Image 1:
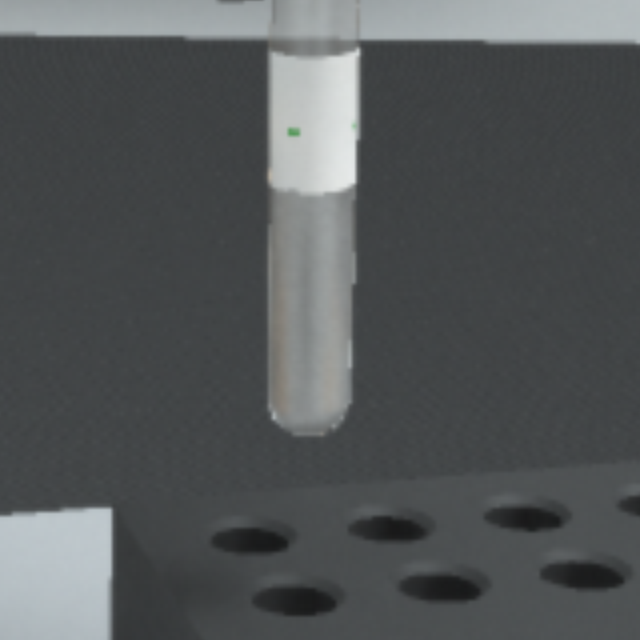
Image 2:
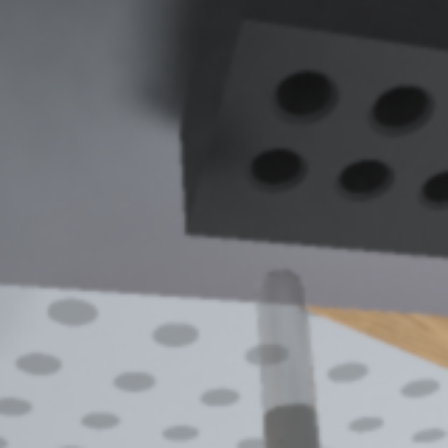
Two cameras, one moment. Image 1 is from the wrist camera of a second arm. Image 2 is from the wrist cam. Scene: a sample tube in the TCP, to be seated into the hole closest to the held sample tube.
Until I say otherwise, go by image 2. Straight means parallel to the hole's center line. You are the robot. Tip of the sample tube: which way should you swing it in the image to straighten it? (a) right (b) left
b
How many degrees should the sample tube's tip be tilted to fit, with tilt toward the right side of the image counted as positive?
-2°
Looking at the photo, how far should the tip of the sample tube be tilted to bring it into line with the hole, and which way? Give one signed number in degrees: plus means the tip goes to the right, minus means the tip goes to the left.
-2°
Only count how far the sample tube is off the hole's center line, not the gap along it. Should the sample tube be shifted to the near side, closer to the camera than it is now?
Yes
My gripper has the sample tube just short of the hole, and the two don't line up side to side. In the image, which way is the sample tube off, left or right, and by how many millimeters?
Left, 1.4 mm
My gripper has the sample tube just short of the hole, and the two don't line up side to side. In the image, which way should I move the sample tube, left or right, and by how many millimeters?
Right, 1.4 mm
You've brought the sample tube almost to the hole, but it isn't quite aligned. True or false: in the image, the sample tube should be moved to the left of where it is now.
False
